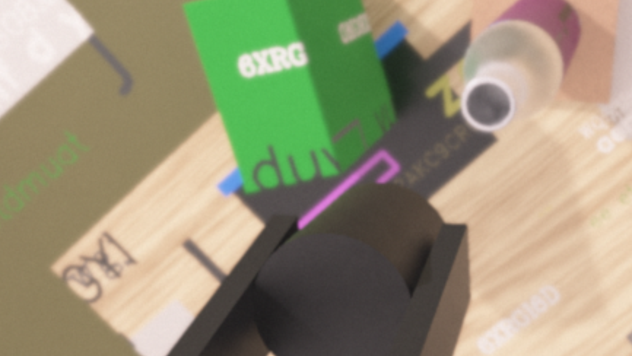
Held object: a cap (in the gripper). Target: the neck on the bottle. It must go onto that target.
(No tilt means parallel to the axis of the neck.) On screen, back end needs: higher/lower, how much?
Lower, 2°
